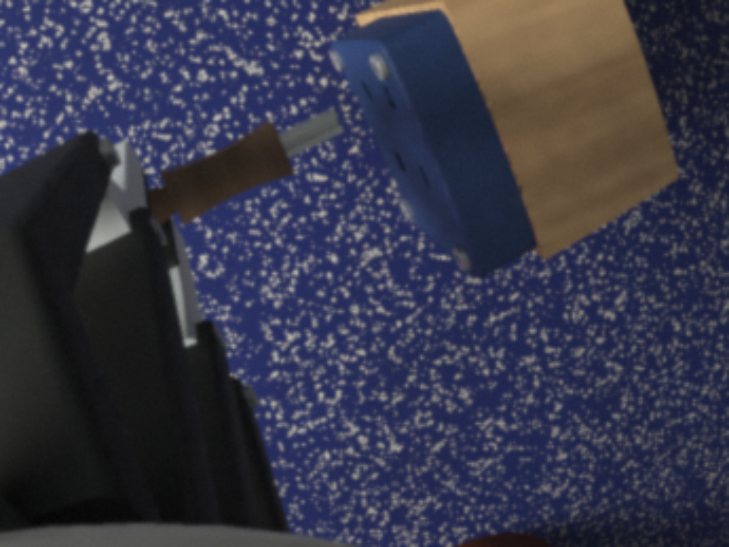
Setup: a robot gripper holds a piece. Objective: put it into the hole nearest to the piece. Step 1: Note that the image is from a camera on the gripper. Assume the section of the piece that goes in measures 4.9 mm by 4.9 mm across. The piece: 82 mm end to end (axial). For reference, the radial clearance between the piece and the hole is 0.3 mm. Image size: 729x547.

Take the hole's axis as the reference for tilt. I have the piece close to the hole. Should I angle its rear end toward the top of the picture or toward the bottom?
Bottom
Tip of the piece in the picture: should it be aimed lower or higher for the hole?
higher
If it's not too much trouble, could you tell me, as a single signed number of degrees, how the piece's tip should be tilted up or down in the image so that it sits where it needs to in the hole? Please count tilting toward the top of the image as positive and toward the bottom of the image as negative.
+2°
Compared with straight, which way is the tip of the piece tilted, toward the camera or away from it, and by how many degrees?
Away from the camera, 5°
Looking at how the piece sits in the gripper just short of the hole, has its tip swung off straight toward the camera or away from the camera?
Its tip has swung 5° away from the camera.
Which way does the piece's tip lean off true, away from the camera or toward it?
Away
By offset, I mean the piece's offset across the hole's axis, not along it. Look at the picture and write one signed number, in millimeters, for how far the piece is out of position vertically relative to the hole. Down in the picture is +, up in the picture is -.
-0.9 mm
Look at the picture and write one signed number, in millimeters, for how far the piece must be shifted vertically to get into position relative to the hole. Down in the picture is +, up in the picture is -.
+0.9 mm
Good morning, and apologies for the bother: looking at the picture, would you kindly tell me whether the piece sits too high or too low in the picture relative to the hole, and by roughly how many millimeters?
Too high, by 0.9 mm
